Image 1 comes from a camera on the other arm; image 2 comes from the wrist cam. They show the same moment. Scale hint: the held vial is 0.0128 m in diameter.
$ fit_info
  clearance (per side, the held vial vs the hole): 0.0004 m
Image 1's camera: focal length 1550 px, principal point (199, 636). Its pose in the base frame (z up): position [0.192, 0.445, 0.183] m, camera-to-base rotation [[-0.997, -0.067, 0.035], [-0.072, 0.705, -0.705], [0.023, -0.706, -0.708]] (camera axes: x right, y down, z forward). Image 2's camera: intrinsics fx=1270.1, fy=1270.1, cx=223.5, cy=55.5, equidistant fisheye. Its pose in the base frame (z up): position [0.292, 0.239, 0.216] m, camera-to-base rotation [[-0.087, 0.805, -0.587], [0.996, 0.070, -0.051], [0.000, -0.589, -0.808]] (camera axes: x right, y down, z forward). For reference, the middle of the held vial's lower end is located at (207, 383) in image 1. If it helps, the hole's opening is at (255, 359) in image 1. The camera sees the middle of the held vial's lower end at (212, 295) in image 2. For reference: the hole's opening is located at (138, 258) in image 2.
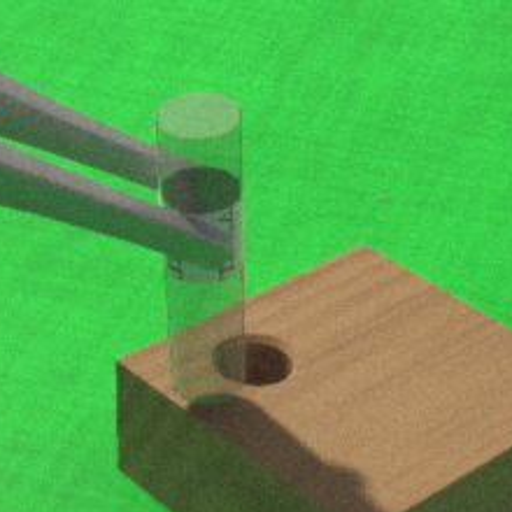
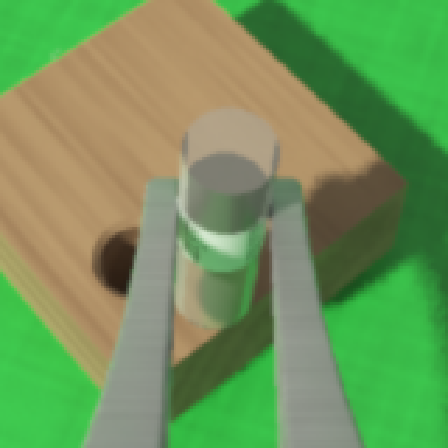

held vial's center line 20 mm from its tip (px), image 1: (204, 284)
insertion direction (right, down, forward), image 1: [-0.02, 0.71, 0.71]
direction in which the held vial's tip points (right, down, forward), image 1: [0.03, 0.66, 0.75]
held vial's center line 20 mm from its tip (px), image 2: (219, 244)
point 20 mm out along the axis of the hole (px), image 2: (130, 200)
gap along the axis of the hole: 3.9 mm
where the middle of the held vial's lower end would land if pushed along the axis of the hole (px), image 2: (212, 305)
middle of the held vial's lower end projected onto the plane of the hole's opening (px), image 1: (207, 402)
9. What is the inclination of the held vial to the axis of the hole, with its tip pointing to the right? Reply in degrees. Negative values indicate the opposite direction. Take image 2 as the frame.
-3
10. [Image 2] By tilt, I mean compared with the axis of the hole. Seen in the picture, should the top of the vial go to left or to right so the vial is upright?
left
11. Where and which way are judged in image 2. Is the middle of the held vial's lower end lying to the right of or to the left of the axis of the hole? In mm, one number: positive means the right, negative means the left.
11.9
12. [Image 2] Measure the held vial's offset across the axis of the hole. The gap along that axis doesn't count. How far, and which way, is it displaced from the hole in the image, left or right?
11.9 mm right
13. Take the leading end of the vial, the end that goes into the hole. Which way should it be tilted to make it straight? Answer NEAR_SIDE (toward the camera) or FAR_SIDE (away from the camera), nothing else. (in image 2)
NEAR_SIDE
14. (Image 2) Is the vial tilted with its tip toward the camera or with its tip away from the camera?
It's tilted 3° with its tip away from the camera.
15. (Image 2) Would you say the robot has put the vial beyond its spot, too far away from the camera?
No
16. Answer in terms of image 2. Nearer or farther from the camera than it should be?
nearer
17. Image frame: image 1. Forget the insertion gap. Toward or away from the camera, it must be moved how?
Away from the camera
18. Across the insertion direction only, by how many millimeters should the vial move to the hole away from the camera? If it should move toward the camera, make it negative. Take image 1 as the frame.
+13.2 mm
